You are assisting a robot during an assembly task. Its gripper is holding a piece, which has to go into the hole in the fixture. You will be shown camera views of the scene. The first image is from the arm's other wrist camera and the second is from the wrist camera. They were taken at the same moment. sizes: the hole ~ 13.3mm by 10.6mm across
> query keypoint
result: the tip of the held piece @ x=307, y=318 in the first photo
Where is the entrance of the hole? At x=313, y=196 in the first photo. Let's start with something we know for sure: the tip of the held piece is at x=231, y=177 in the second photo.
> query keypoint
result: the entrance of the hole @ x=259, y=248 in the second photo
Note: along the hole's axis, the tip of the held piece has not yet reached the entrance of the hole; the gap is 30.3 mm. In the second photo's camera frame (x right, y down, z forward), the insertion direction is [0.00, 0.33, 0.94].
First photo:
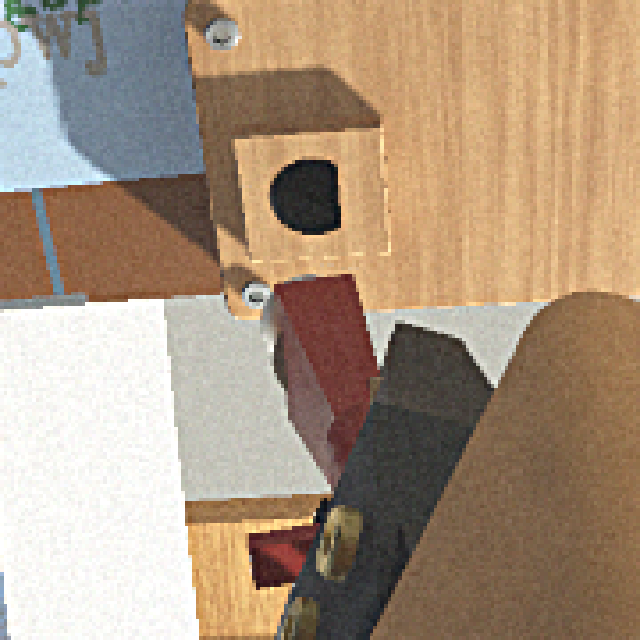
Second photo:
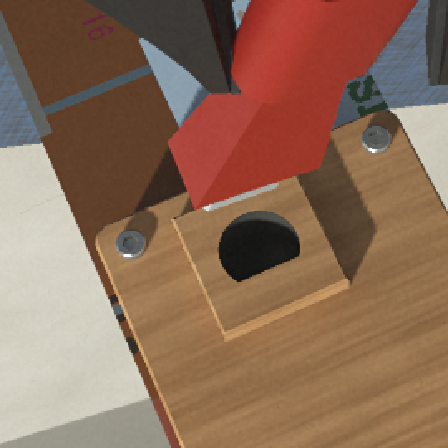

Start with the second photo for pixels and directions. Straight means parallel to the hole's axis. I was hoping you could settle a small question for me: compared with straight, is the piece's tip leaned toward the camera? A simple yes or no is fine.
No
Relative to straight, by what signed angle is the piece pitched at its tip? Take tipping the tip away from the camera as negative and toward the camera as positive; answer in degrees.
-9°
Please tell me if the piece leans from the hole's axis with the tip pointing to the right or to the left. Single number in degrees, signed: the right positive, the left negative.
-14
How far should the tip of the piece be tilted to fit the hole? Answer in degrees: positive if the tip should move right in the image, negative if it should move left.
+14°
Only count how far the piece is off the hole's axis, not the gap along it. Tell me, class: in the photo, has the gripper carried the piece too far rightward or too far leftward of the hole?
It has carried it too far leftward.
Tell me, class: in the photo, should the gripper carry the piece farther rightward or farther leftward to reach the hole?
It should carry it farther rightward.
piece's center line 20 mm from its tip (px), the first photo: x=333, y=379
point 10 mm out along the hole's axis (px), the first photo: x=311, y=229
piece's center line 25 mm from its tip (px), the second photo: x=267, y=116
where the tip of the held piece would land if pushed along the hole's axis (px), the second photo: x=249, y=251
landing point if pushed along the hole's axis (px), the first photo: x=312, y=206
